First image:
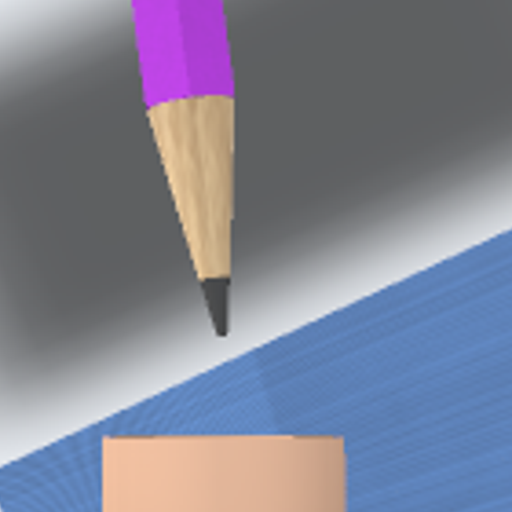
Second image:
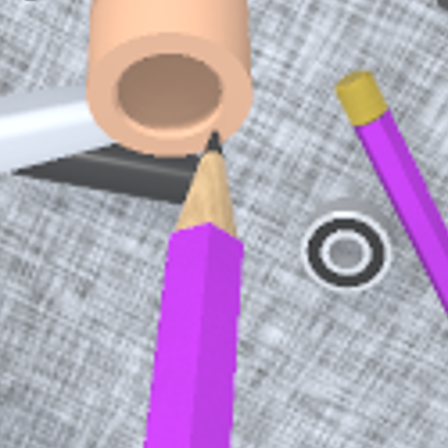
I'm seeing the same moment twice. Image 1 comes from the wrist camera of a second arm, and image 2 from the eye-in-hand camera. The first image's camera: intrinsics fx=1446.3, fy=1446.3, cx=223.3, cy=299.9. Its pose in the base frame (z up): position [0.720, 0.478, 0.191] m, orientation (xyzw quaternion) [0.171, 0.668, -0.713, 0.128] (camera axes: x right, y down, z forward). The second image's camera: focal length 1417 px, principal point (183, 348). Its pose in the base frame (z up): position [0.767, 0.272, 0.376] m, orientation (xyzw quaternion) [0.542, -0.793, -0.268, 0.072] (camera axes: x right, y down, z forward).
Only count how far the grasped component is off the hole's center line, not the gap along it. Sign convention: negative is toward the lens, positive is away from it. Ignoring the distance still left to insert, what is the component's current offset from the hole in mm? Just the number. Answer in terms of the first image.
7.0

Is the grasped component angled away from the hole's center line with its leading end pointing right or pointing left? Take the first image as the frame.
Right

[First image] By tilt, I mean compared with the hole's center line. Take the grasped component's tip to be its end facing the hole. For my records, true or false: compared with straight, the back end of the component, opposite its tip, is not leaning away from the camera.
True
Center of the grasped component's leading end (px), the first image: (222, 336)
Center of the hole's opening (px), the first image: (223, 436)
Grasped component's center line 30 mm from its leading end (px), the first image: (184, 54)
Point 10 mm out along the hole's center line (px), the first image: (223, 336)
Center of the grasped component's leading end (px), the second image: (215, 133)
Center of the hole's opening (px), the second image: (169, 97)
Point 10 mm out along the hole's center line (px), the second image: (169, 146)
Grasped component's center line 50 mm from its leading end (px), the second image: (190, 405)
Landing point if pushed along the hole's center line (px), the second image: (213, 82)
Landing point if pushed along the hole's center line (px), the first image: (222, 435)
